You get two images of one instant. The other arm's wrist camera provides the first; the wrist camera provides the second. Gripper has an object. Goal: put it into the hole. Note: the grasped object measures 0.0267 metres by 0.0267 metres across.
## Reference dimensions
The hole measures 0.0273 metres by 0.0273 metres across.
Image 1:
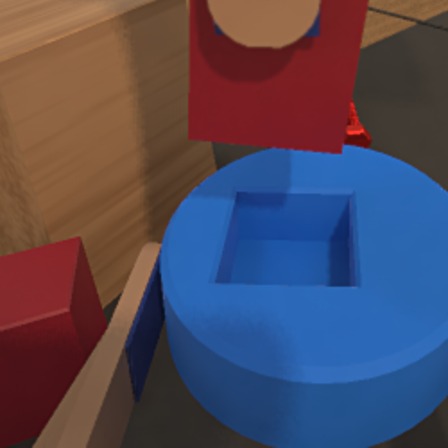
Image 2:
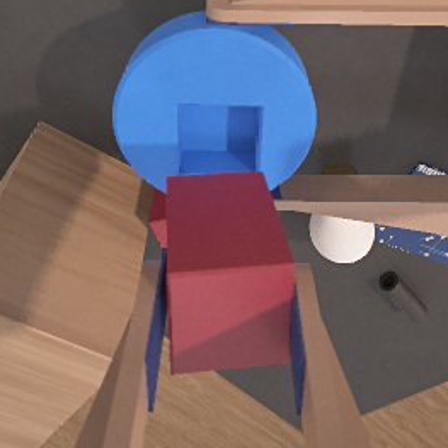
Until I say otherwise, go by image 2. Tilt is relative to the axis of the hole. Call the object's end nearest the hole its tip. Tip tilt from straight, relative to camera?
6° away from the camera.

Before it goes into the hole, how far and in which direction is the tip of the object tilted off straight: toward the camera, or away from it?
6° away from the camera

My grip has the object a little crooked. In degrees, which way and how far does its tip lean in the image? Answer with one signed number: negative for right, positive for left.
7°

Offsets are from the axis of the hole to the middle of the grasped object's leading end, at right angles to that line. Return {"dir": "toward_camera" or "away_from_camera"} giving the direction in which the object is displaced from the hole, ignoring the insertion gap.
{"dir": "away_from_camera"}

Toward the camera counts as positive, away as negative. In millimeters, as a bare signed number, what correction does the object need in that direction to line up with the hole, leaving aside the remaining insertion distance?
3

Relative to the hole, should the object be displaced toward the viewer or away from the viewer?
Toward the viewer
